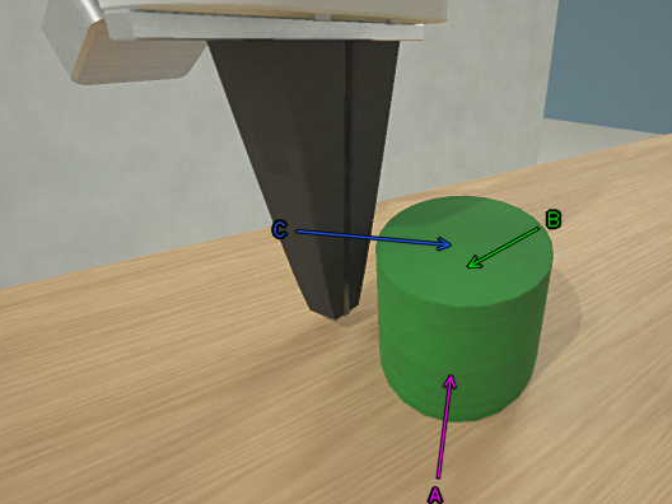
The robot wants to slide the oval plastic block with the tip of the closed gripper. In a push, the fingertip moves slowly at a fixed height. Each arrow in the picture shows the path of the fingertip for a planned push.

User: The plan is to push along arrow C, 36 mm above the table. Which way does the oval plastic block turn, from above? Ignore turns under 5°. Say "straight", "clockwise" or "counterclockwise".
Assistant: clockwise
